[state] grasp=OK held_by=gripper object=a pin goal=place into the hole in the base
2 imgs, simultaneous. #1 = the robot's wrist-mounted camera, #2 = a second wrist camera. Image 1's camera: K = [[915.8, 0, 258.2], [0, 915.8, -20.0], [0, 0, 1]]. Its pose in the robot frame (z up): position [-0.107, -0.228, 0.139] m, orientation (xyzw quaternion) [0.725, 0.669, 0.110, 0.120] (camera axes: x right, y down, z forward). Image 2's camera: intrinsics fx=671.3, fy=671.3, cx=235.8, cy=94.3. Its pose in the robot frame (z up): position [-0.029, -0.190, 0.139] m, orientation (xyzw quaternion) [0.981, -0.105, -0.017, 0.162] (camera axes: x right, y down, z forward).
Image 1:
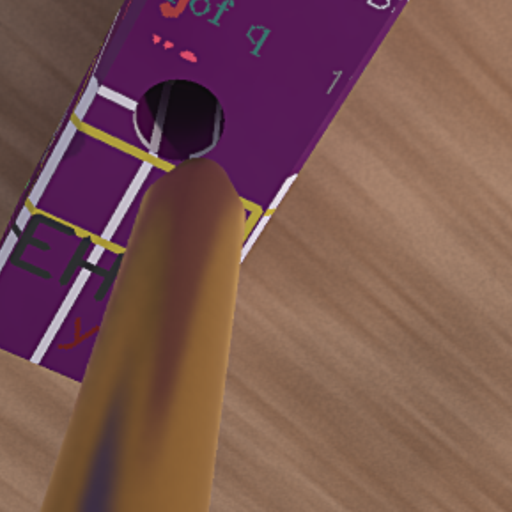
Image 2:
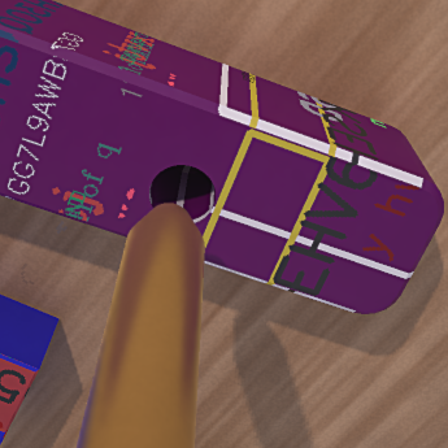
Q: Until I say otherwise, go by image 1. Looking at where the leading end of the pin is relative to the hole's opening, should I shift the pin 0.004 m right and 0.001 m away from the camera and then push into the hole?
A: Not yet. That move goes the wrong way. Swing the pin's tail end 3° right, pivoting on its tip. Shift the pin 0.004 m left and 0.001 m away from the camera. Then push it straight in.
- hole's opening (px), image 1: (179, 120)
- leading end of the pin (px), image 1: (200, 182)
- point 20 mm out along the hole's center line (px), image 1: (164, 202)
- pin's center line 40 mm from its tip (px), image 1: (137, 460)
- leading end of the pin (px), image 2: (169, 221)
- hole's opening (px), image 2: (182, 195)
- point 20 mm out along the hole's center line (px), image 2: (172, 254)
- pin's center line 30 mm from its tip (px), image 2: (148, 362)
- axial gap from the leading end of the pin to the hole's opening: 0.016 m
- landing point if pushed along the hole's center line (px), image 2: (177, 176)
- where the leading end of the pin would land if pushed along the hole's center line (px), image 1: (207, 118)
